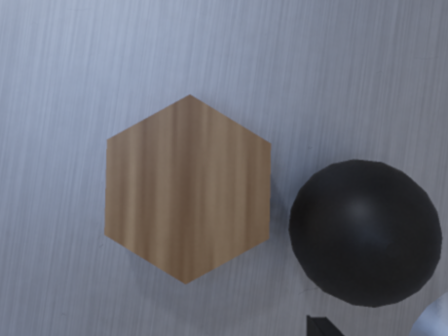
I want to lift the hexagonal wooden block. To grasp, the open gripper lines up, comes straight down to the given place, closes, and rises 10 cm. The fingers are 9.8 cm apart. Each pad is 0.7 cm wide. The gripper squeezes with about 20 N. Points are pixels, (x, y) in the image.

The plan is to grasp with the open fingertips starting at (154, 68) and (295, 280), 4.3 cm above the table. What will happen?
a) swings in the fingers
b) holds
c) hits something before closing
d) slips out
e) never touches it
e
